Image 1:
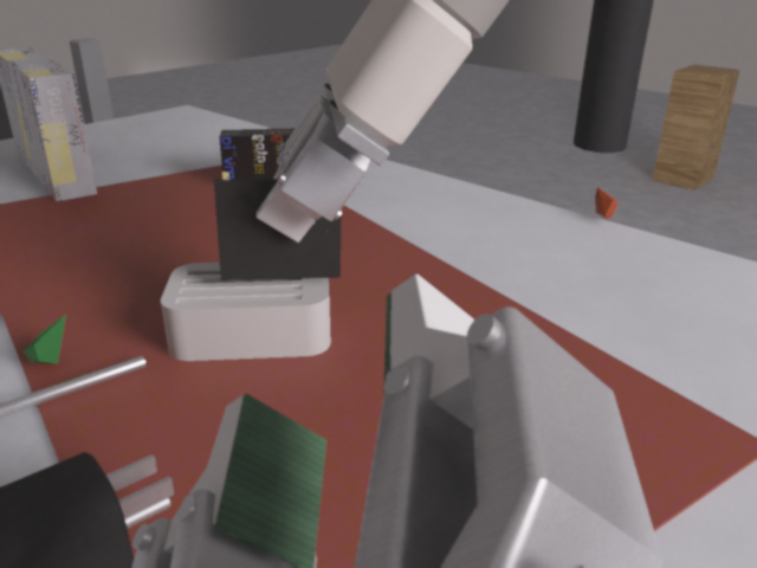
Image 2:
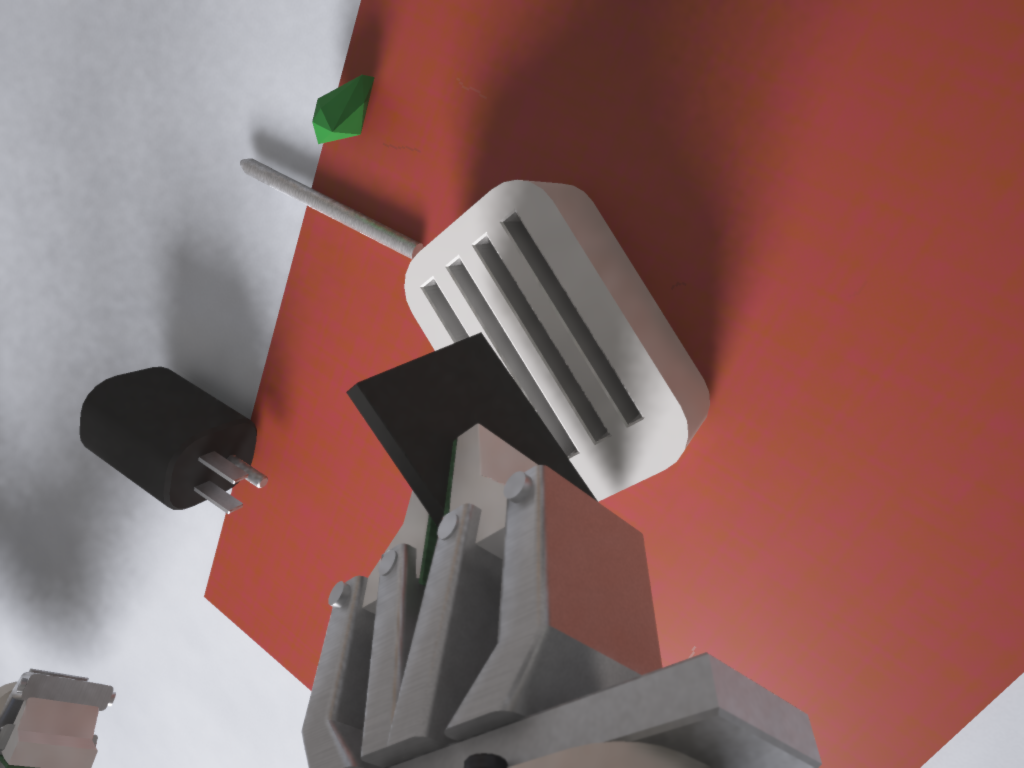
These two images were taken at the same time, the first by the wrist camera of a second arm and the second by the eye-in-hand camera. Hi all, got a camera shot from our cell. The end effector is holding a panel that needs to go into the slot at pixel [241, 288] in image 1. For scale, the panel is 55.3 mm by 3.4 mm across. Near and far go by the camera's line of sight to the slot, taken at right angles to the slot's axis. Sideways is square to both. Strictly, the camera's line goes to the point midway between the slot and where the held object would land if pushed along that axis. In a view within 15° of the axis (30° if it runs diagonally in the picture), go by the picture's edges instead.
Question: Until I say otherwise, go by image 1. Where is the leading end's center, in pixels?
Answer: [281, 277]
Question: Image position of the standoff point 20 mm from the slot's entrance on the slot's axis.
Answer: [237, 250]
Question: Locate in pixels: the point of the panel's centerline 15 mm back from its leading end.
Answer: [280, 248]
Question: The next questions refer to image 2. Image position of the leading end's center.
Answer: [542, 430]
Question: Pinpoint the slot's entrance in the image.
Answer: [511, 358]
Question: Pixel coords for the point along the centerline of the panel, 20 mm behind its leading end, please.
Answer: [506, 461]
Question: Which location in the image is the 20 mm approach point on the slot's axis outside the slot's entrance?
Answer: [471, 376]
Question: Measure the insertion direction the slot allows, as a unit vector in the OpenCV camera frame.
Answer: [0.44, -0.23, 0.87]
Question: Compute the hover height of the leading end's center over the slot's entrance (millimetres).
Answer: 5.4
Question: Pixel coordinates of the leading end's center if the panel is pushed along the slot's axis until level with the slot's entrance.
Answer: [551, 424]
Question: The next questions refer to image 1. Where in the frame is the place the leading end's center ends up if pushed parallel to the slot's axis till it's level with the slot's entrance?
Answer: [281, 287]
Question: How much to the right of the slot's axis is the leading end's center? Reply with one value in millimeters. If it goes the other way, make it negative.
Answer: 18.9
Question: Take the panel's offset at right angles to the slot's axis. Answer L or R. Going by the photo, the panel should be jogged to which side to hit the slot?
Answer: L
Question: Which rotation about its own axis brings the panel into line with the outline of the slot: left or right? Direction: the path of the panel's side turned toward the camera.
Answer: Left
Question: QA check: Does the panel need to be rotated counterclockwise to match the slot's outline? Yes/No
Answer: No
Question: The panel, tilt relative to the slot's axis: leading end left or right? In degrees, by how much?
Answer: 1.9° left
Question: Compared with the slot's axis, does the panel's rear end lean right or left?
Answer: Right
